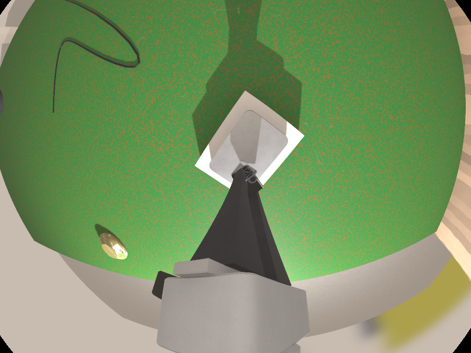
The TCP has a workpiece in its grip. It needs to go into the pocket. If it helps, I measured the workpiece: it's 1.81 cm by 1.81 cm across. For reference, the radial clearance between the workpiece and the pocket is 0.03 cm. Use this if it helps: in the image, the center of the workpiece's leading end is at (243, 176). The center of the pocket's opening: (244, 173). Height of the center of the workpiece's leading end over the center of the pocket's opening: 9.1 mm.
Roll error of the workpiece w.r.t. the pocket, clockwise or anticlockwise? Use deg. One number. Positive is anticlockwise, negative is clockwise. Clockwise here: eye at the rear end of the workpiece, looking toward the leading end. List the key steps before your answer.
Across its leading end, its midline runs from (236, 182) to (251, 170)
Matched to the pocket, that would run from (238, 183) to (249, 168)
So it's rolled about 20° clockwise
Answer: -20
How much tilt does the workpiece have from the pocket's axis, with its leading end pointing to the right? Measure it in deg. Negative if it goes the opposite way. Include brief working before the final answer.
Leading end at (243, 176)
20 mm back along its center line: (250, 185)
If it were straight, that would be at (242, 185)
The difference has a component of 7.2 px to the right
At about 1.15 px/mm, that's 7.2 / 1.15 = 6.3 mm
Its rear end leans asin(6.3 / 20) = 18° that way, so its leading end points to the left
Answer: -18
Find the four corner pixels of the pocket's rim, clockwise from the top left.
(241, 160), (256, 171), (246, 184), (231, 174)
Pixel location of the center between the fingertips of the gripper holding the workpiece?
(246, 179)
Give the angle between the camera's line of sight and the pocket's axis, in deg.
23
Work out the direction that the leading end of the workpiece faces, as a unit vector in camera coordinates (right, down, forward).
[-0.22, -0.39, 0.90]
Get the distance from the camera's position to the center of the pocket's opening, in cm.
17.9 cm
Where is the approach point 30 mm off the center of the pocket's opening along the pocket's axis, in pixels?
(242, 186)
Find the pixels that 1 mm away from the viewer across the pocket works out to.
0.9
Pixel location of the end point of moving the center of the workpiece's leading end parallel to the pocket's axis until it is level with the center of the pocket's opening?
(244, 172)
